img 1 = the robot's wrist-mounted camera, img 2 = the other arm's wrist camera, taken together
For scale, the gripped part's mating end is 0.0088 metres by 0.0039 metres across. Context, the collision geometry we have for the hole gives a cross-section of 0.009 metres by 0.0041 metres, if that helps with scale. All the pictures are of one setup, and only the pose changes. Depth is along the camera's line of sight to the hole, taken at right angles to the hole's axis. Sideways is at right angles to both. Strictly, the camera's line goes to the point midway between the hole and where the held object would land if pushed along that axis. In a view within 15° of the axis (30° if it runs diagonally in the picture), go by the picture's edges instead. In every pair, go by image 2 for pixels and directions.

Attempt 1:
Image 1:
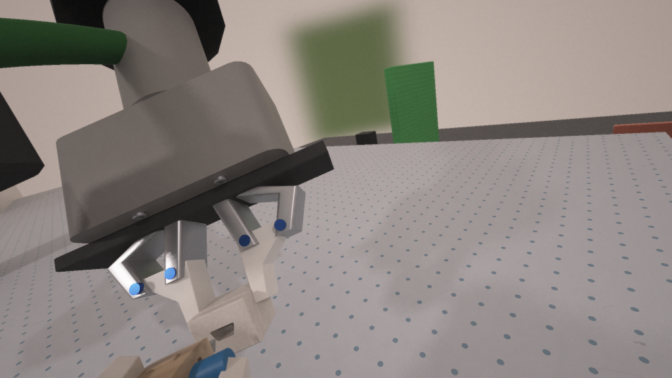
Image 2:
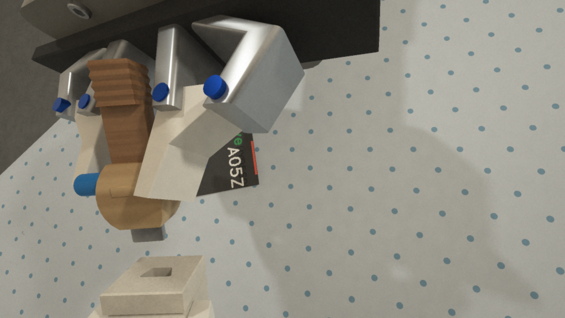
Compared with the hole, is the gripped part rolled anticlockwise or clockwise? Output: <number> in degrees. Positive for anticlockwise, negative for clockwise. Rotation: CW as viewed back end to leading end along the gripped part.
+0.6
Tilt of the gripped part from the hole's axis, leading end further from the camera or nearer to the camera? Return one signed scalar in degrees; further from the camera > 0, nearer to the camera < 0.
+0.2
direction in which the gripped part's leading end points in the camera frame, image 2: [0.07, 0.98, 0.18]
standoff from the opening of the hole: 12 mm

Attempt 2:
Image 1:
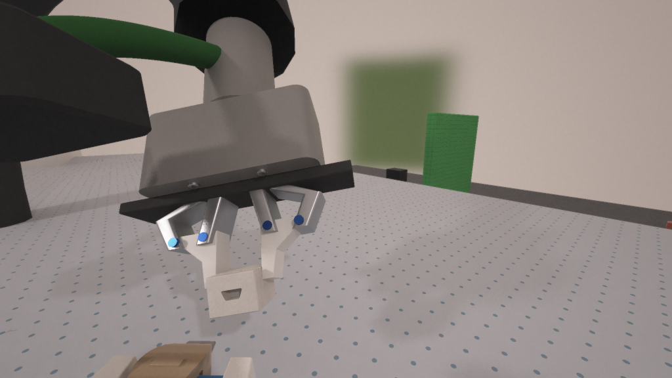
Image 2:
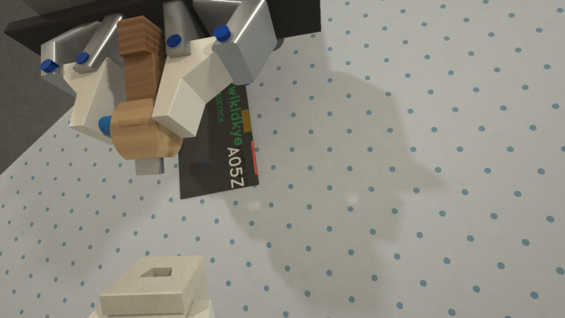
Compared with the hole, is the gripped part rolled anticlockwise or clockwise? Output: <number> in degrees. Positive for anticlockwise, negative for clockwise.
-10.7
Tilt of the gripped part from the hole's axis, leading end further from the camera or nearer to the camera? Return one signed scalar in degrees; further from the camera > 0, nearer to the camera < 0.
-7.8
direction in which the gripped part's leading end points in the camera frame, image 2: [0.07, 1.00, 0.02]
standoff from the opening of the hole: 28 mm
